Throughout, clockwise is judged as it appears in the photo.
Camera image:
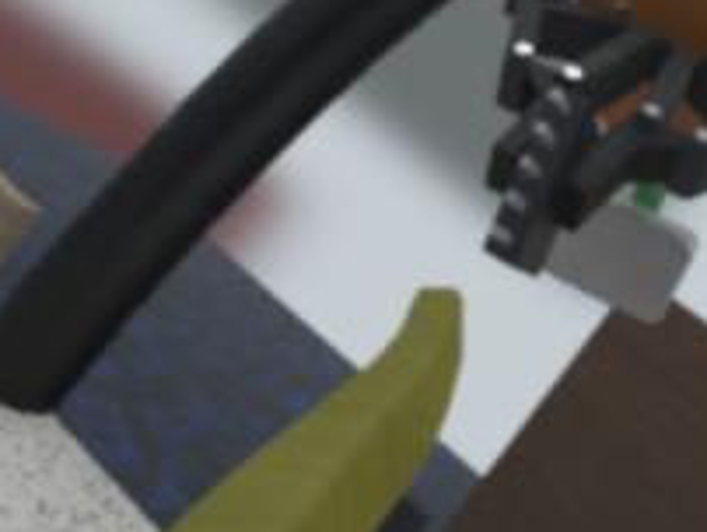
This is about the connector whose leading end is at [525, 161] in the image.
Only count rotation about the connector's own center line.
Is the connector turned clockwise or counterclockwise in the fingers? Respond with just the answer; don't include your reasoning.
Counterclockwise
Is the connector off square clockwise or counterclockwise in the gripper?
Counterclockwise
